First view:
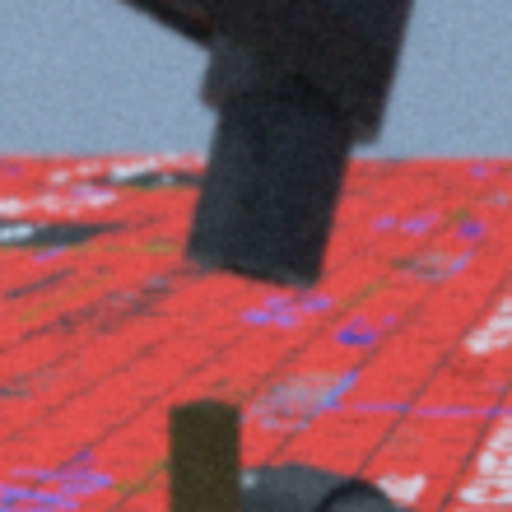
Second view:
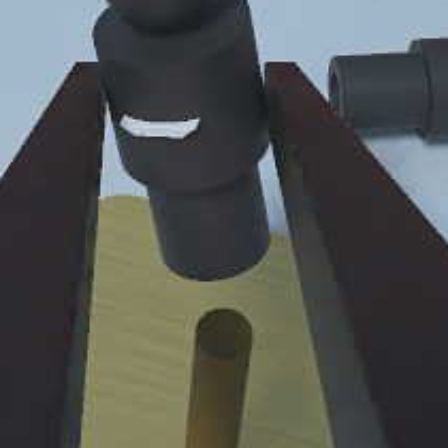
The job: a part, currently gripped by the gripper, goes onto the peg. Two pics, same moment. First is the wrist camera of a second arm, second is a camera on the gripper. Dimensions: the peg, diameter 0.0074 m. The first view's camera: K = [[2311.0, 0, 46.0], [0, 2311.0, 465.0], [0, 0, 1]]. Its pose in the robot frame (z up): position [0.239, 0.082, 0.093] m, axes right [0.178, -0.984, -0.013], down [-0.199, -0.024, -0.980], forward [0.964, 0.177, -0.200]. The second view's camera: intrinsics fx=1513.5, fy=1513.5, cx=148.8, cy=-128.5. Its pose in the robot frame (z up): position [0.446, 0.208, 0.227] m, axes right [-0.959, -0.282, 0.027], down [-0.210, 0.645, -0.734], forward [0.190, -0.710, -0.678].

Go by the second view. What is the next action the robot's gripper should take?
Tilt the part's top 14 degrees to the right and 15 degrees nearer to the camera, pivoting on its bottom. Shift the part 2.3 mm to the right and 4.4 mm nearer to the camera. Then guide it straight on.
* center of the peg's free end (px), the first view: (205,406)
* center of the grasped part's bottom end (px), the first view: (249,272)
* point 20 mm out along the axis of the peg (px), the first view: (205,202)
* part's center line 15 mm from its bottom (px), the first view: (287,125)
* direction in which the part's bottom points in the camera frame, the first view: [-0.25, 0.97, -0.04]
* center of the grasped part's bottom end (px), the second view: (215,244)
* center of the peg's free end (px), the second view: (224,333)
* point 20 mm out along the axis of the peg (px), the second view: (234,244)
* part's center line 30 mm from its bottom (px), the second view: (175,42)
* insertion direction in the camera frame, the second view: [-0.03, 0.73, 0.68]
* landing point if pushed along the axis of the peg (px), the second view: (210,300)
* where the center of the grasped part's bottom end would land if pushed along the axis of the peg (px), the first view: (249,402)
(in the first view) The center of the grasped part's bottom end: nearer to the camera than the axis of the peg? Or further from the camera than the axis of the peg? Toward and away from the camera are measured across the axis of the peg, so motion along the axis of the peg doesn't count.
further
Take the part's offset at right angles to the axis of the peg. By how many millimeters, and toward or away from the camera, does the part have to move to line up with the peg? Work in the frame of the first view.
2.5 mm toward the camera.
